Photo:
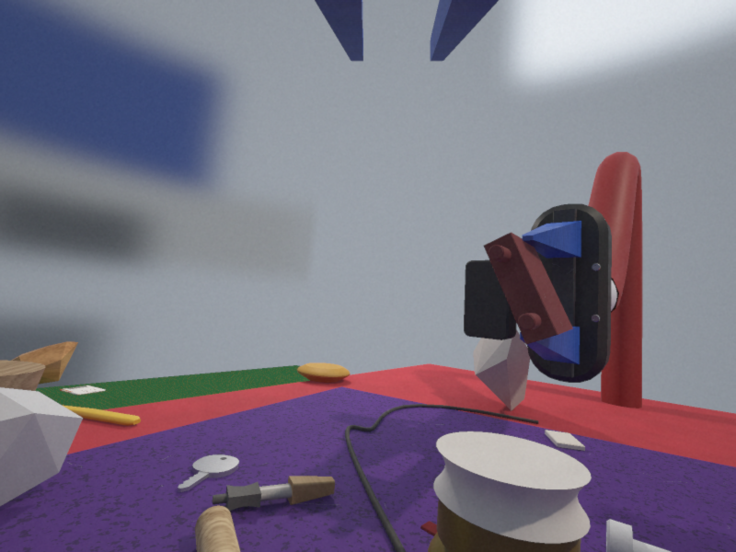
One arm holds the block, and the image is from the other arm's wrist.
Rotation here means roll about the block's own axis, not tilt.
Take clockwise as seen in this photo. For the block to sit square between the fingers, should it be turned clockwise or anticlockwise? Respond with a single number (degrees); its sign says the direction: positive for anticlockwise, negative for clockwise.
-24.3
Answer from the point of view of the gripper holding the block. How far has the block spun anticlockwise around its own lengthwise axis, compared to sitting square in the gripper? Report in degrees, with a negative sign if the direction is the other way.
-24.3
